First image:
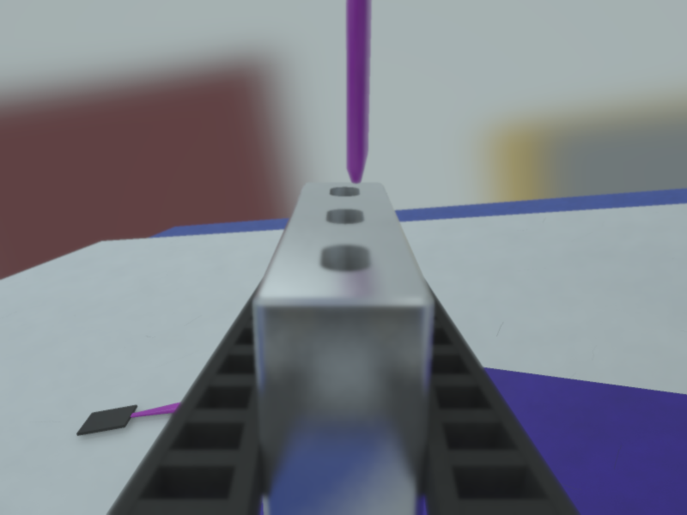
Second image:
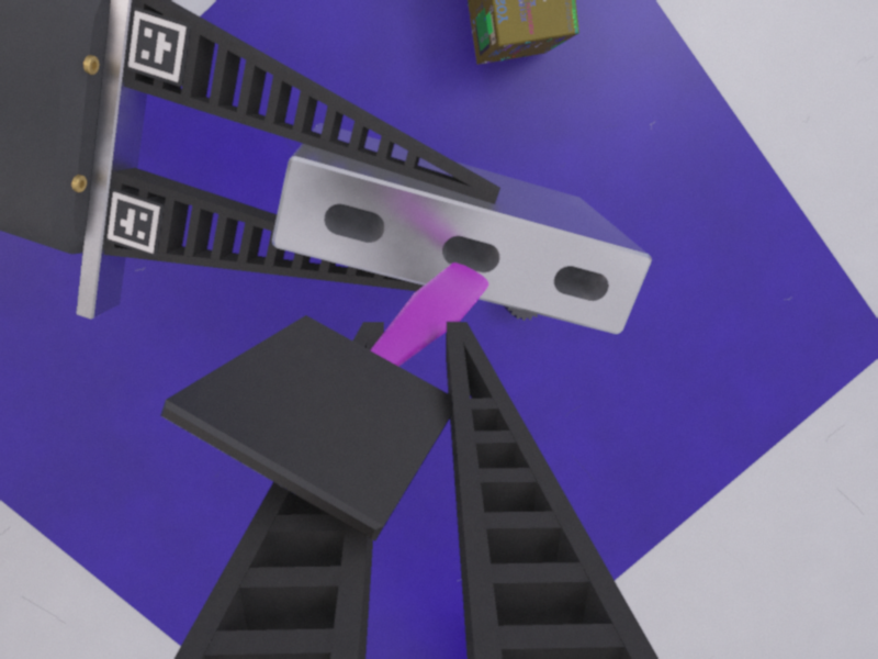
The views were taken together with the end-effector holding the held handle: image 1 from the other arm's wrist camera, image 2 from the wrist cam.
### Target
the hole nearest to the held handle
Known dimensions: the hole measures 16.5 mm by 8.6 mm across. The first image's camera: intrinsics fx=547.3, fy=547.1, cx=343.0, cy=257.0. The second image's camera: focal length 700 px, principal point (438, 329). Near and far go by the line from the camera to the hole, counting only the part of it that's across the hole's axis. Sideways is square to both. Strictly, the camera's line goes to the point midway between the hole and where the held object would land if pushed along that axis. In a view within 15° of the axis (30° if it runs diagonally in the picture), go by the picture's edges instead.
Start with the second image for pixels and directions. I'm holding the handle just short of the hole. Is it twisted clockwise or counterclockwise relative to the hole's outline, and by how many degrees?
Clockwise, 8 degrees.

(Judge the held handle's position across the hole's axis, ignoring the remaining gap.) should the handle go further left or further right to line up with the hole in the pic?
further right

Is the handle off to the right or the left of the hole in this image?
The left

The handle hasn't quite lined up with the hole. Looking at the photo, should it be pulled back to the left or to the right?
It should be pulled back to the right.

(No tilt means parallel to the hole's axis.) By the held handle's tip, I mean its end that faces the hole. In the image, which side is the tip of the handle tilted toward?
Right

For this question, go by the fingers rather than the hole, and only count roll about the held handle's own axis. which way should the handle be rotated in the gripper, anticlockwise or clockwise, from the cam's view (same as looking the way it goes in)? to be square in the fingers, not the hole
anticlockwise

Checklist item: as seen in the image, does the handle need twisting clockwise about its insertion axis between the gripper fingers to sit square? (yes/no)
No

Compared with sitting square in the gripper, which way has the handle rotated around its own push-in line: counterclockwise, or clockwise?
It has rotated clockwise, by 25 degrees.

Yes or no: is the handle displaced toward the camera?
No

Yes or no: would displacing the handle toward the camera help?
Yes

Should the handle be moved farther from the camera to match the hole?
No

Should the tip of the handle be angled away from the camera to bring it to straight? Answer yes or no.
no

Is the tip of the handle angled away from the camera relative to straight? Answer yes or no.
yes
